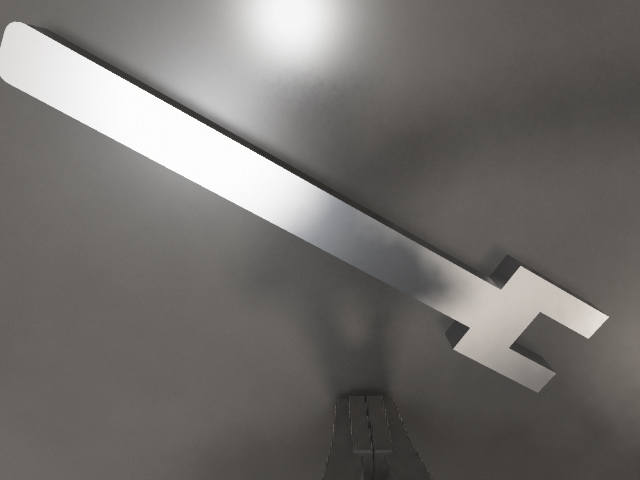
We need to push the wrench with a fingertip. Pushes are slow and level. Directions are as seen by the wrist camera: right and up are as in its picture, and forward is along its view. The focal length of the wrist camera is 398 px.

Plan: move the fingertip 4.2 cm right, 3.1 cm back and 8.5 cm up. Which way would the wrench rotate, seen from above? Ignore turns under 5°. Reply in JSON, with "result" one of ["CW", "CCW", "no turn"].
{"result": "CCW"}
